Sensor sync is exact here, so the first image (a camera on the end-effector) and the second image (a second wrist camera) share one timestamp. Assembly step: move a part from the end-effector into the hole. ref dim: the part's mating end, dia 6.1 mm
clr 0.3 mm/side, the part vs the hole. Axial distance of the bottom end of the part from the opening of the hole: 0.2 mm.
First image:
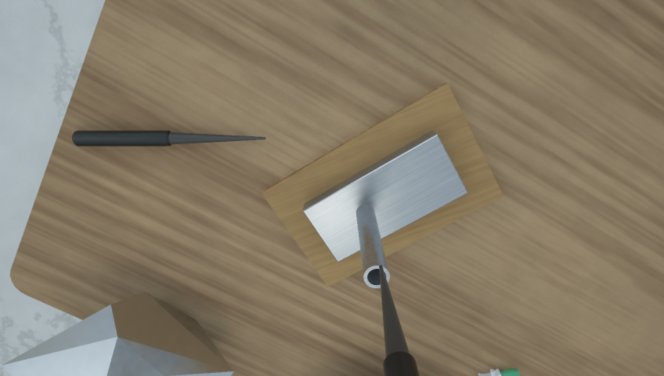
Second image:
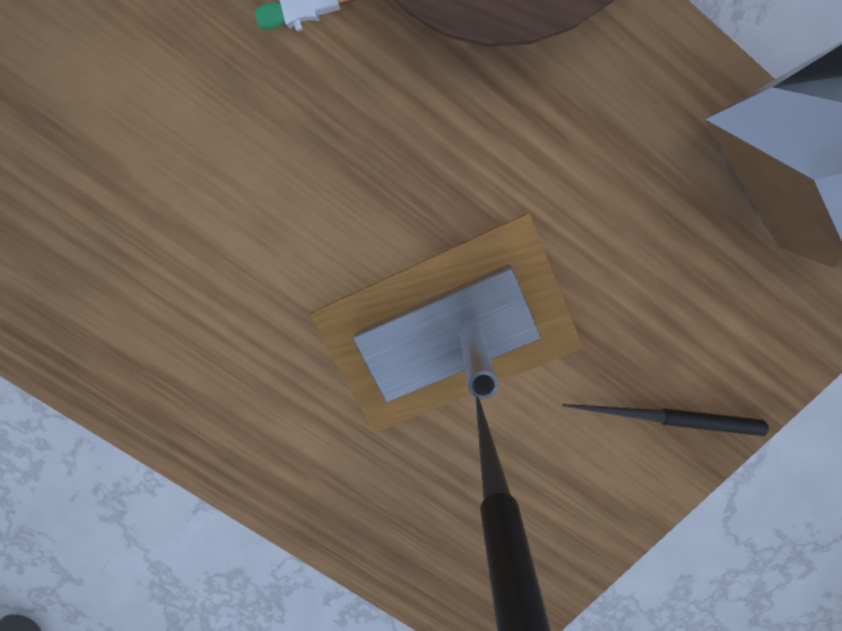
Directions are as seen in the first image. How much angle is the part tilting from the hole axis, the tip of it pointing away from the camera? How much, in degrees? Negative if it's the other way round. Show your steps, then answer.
Tip at [380, 266]
30 mm back along its center line: [390, 318]
If it were straight, that would be at [392, 321]
The difference has a component of 3.3 px nearer to the camera
At about 2.98 px/mm, that's 3.3 / 2.98 = 1.1 mm
Its back end leans asin(1.1 / 30) = 2° that way, so its tip points further from the camera
So: 2
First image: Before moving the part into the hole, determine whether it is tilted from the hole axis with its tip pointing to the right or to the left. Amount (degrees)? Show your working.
Tip at [380, 266]
30 mm back along its center line: [390, 318]
If it were straight, that would be at [392, 321]
The difference has a component of 0.8 px to the left
At about 3.58 px/mm, that's 0.8 / 3.58 = 0.2 mm
Its back end leans asin(0.2 / 30) = 0° that way
So: 0°
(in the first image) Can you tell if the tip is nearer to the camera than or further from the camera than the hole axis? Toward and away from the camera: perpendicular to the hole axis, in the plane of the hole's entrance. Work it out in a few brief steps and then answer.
The first image: tip at [380, 266], hole at [376, 277]
The second image: tip at [477, 398], hole at [483, 385]
Let g be the gap along the axis, d the offset away from the first image's camera, and s the offset to the right in the first image
s ≈ 2.1 mm
In the first image it looks -3.4 mm out along the axis: 0.53 g + 0.85 d - 0.01 s = -3.4
In the second image it looks 3.5 mm out along the axis: 0.41 g - 0.9 d - 0.14 s = 3.5
Solving: g = 0.2 mm, d = -4.1 mm
So: nearer
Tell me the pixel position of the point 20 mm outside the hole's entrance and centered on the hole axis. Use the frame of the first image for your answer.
[382, 312]
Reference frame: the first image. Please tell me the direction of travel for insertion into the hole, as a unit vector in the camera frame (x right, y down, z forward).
[0.01, -0.33, 0.95]
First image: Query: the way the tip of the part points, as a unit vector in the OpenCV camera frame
[0.03, -0.29, 0.96]
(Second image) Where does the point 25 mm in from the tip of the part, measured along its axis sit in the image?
[486, 444]
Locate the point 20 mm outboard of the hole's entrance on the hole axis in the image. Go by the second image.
[490, 416]
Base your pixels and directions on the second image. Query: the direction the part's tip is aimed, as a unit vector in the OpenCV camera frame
[0.03, -0.29, 0.96]
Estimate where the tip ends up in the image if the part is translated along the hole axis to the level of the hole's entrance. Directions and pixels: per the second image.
[477, 398]
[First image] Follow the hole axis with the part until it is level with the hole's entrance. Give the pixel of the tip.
[380, 266]
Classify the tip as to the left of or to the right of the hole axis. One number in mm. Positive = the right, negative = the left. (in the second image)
-2.7
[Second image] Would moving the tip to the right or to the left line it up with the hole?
right
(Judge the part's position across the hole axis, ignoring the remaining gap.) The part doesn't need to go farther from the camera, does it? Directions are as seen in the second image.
No, it doesn't.
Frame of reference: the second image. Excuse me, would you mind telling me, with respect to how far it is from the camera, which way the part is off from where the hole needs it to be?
Too far from the camera
